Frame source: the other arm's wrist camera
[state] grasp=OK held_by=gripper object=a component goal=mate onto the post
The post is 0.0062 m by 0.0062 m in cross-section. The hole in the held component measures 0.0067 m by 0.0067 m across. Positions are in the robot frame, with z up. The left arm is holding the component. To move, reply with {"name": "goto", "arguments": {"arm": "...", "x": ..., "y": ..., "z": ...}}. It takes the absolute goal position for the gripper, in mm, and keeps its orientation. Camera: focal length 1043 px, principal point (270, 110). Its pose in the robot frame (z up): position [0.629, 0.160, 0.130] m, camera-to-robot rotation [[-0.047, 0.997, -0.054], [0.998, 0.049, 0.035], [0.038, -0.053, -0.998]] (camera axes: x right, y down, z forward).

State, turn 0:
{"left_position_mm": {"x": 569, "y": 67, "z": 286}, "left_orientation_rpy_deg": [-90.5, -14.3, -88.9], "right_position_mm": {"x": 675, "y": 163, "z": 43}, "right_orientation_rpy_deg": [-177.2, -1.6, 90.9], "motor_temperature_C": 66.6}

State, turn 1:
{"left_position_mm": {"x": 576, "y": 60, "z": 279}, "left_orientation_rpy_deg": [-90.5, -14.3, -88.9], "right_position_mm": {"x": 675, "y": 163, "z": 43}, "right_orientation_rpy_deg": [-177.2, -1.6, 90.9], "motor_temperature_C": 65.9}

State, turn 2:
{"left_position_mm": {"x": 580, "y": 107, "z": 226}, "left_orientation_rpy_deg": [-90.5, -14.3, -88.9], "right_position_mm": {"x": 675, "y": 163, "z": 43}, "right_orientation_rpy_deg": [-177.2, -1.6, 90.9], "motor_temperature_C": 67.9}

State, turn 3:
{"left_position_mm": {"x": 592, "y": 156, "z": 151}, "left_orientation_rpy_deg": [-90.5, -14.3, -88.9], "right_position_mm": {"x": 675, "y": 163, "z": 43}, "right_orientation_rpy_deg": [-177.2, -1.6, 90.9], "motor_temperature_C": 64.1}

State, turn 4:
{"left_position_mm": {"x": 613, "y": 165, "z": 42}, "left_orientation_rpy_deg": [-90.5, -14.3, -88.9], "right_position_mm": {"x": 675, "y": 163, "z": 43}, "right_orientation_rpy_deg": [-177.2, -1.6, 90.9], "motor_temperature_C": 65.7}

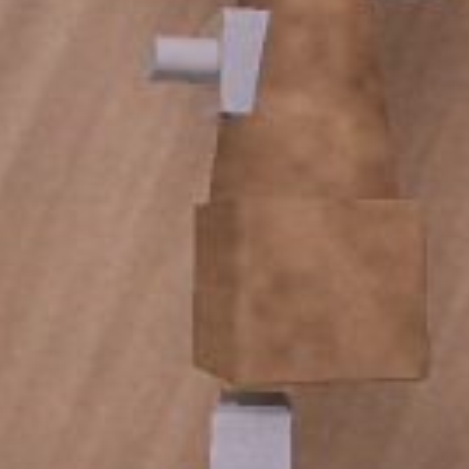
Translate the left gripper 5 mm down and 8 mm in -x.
{"name": "goto", "arguments": {"arm": "left", "x": 605, "y": 165, "z": 37}}

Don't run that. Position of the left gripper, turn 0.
{"x": 569, "y": 67, "z": 286}
